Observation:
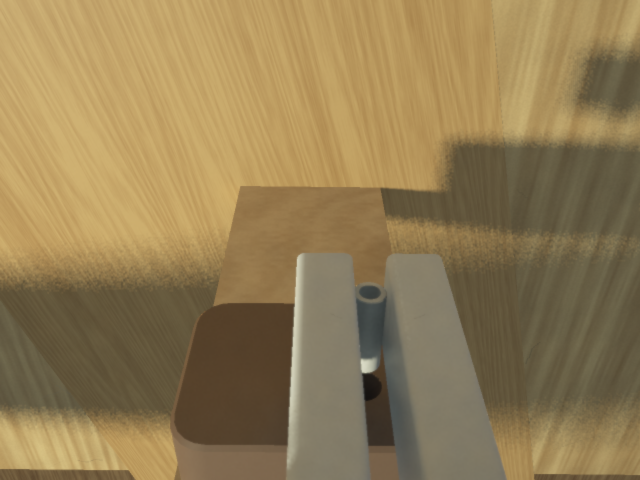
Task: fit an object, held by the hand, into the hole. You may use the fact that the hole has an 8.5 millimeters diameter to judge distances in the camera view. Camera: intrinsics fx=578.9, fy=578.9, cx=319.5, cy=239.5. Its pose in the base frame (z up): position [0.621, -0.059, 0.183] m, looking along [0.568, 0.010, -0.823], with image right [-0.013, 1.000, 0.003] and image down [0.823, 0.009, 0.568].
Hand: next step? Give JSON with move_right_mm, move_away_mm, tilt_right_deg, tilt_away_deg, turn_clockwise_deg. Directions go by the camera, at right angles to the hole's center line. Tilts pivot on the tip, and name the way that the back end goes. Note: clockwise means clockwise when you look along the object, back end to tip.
{"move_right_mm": -0.1, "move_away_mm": -0.4, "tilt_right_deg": 0, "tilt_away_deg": 0, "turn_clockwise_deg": 0}
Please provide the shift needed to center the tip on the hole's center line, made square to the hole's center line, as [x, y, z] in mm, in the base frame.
[0.0, -0.2, 0.4]
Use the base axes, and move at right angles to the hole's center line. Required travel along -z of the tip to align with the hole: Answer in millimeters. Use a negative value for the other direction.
0
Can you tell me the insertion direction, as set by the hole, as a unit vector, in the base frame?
[1.00, 0.00, 0.00]
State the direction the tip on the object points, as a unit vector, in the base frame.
[1.00, 0.00, 0.00]
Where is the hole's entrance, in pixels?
(361, 385)
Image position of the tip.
(364, 361)
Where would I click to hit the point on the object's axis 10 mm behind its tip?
(367, 324)
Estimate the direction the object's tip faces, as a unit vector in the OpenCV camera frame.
[-0.02, 0.82, 0.57]
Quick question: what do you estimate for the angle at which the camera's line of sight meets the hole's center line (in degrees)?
42
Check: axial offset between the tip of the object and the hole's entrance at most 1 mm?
no
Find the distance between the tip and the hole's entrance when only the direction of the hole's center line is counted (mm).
7
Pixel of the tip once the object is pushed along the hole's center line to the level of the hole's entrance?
(362, 383)
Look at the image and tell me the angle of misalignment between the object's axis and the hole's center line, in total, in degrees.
0
